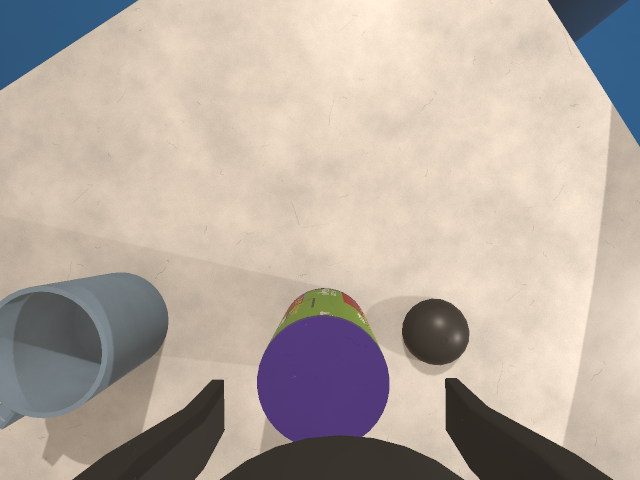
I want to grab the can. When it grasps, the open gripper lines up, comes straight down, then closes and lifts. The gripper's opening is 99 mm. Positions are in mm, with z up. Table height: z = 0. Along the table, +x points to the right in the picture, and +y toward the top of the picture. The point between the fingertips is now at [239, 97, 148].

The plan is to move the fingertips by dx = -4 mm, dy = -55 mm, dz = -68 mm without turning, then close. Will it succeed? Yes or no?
No

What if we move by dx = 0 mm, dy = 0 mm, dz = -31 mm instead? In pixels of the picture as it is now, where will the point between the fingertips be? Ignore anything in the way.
[333, 377]

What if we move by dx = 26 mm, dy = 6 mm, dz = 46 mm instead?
[418, 456]

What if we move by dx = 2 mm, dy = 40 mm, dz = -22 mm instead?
[337, 306]

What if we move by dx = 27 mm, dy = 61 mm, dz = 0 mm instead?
[395, 268]

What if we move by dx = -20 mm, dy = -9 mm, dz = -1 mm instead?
[289, 423]

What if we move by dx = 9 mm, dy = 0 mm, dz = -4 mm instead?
[353, 401]

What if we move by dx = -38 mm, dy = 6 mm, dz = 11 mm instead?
[243, 401]

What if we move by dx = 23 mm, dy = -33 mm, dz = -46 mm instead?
[372, 424]
